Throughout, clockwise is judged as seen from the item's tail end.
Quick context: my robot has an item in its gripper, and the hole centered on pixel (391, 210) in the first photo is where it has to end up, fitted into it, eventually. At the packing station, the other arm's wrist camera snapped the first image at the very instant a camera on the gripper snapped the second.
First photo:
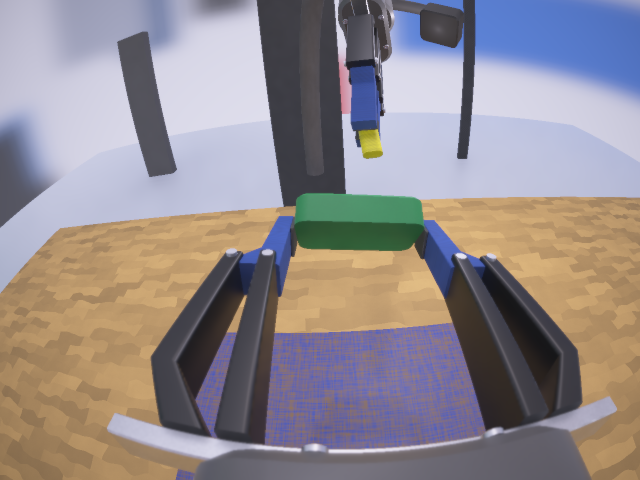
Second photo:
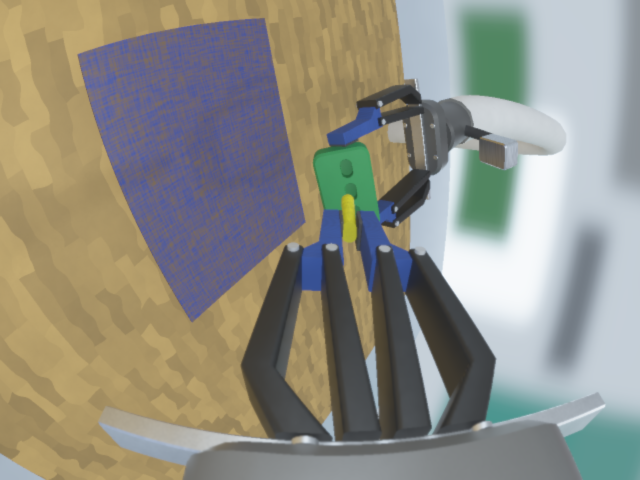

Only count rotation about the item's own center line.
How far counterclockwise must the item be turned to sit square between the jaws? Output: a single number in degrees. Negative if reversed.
-5
